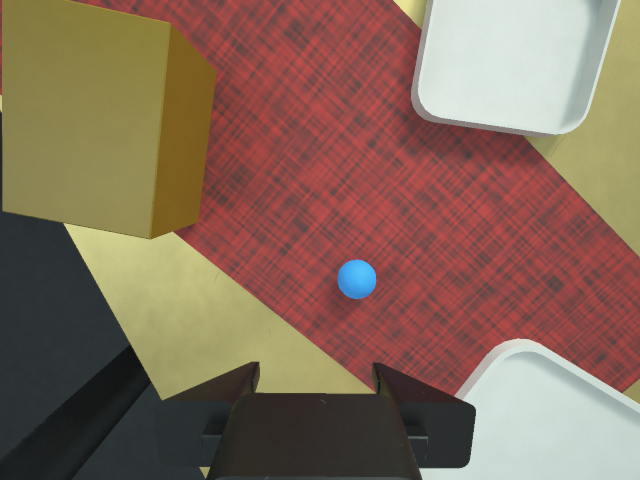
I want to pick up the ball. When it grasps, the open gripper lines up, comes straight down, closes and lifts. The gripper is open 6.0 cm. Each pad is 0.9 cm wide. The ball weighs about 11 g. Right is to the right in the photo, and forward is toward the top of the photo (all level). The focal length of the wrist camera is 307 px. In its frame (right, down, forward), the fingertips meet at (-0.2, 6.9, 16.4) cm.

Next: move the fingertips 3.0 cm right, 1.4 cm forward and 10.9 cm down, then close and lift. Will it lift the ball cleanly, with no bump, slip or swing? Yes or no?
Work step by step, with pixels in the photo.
Open fingertips: (317, 278) and (385, 279)
Their height above the table: 1.0 cm
Way in: clear.
The fingers overlap it by 2.3 cm from their tips.
Width at the pads: 3.2 cm
Once gripped, the pads press on it head-on.
Weight: about 11 g
Center of mass: (356, 279), 0.2 cm horizontally from the middle of where it's gripped
The pads can hold that.
Answer: Yes
